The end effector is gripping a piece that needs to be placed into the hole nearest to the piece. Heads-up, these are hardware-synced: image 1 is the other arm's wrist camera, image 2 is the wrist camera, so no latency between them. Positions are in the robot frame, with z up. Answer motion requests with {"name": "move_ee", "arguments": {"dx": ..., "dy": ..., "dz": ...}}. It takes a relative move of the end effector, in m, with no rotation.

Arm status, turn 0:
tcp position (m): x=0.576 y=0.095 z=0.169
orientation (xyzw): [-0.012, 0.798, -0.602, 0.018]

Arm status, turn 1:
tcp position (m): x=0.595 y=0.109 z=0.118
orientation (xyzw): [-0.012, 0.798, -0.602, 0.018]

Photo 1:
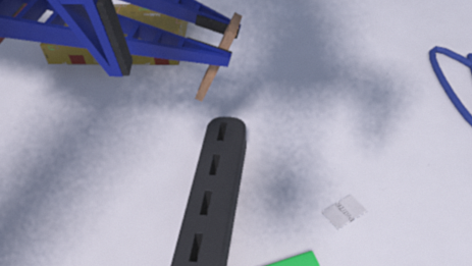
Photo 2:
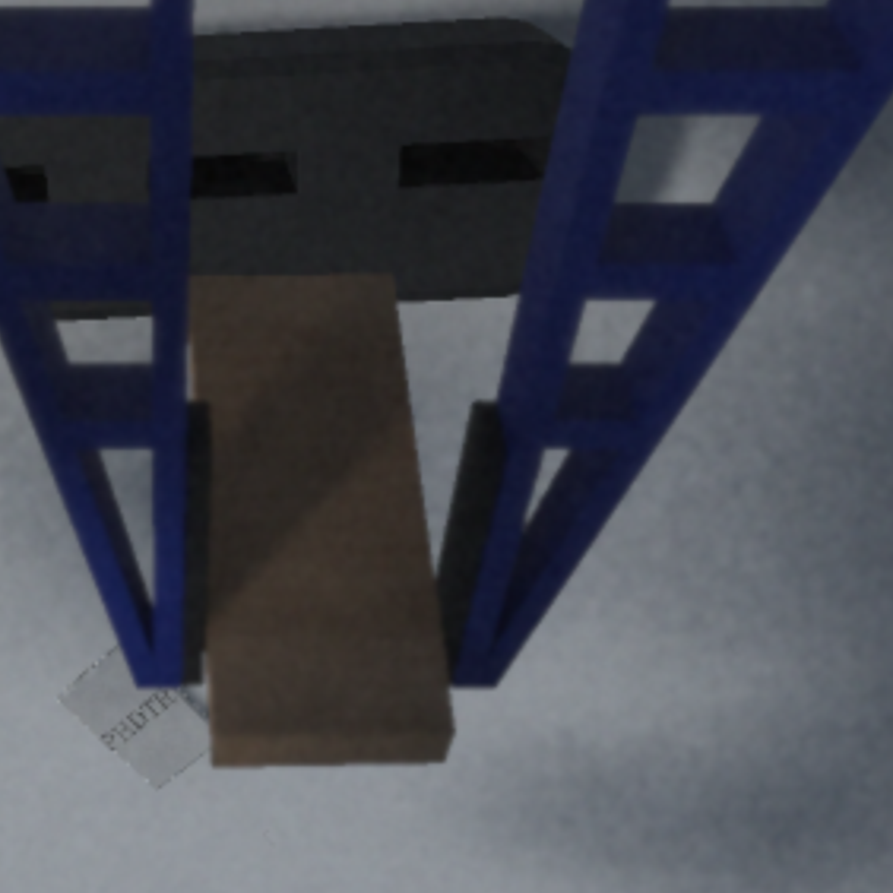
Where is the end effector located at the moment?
x=0.595 y=0.109 z=0.118
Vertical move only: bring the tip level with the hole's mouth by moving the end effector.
{"name": "move_ee", "arguments": {"dx": 0.000, "dy": 0.000, "dz": -0.063}}
